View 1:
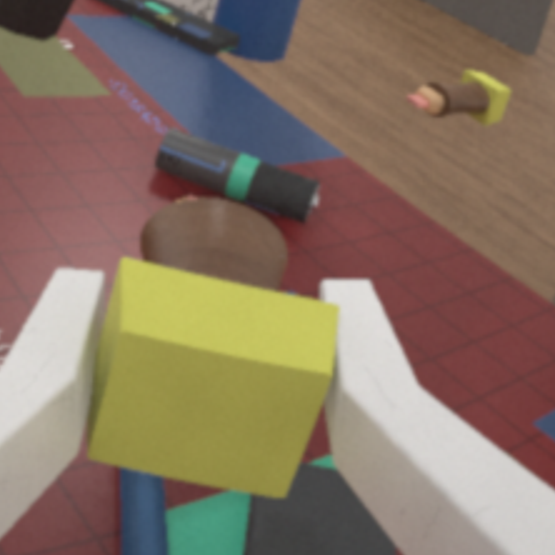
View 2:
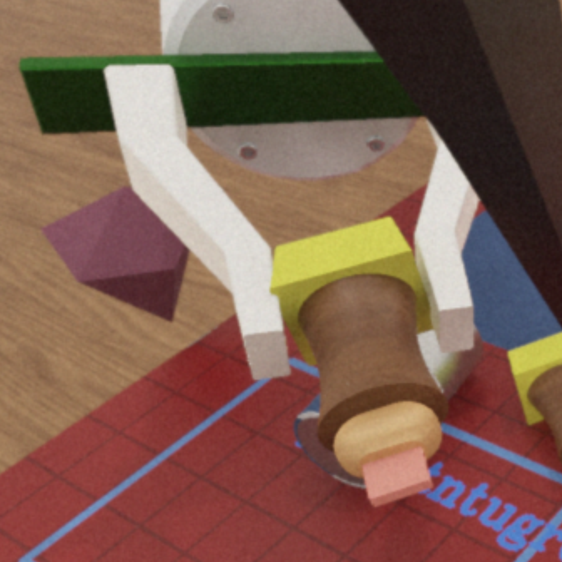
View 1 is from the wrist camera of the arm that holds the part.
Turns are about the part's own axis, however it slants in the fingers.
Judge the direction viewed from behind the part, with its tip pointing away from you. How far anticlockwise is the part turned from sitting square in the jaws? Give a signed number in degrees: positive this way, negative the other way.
-12.4
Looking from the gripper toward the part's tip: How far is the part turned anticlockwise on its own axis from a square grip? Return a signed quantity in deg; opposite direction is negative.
-12.4
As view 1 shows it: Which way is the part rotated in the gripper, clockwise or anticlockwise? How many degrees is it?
clockwise, 12.4°
